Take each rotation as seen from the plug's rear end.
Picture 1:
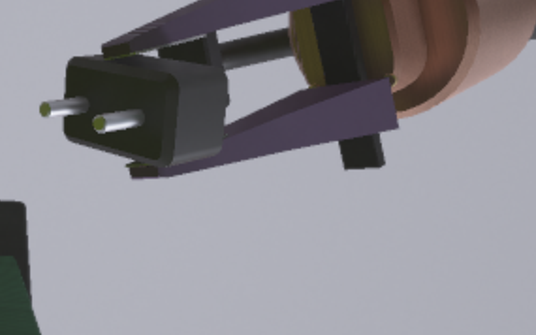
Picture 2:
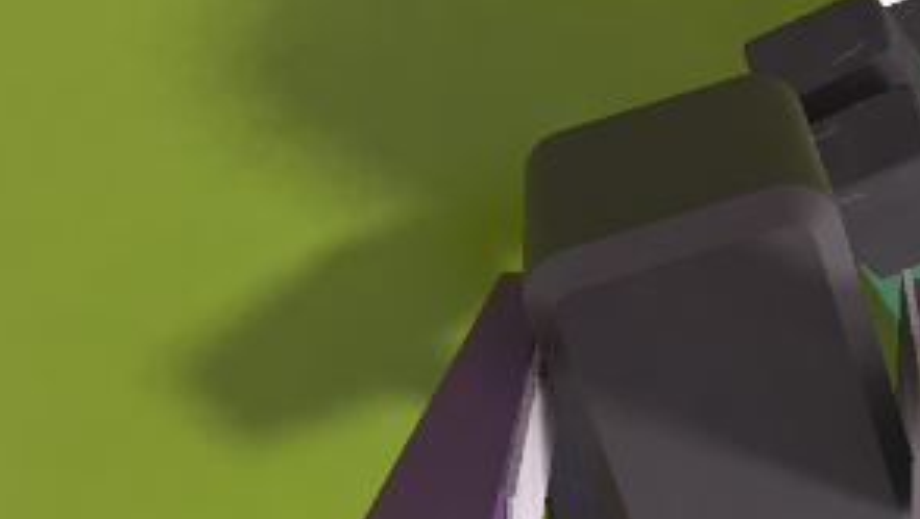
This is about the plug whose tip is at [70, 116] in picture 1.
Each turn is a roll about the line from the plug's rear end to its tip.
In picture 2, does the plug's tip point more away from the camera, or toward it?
away
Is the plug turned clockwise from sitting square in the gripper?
no
